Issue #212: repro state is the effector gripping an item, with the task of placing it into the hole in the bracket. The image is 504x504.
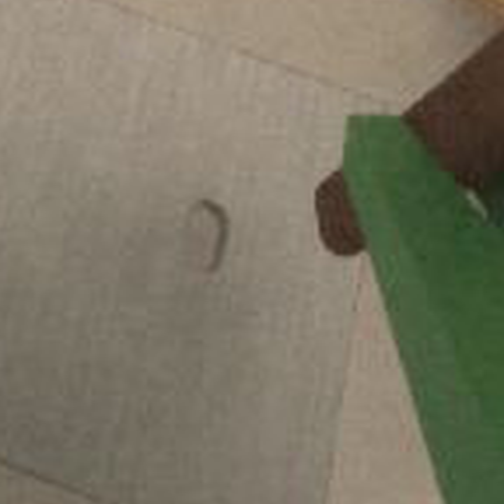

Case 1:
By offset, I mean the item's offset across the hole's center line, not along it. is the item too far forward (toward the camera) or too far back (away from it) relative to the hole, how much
too far back, 8.3 mm
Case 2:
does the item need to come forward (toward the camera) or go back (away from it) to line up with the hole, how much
forward, 8.3 mm
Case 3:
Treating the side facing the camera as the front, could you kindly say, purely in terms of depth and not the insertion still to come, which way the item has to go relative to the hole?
Toward the front
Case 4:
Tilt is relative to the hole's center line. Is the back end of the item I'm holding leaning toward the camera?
Yes.
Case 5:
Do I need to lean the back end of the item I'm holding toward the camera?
No.
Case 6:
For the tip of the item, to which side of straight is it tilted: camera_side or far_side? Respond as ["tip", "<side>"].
["tip", "far_side"]
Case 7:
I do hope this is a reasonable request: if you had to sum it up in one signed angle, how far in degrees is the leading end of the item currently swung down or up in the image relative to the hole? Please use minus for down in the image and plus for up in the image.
-5°
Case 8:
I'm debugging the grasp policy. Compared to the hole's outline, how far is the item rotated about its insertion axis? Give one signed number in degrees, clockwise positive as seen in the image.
-19°
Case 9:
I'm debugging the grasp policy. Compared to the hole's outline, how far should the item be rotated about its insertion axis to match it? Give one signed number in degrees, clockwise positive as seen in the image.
19°
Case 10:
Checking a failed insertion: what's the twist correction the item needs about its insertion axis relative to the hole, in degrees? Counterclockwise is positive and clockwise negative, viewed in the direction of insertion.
-19°
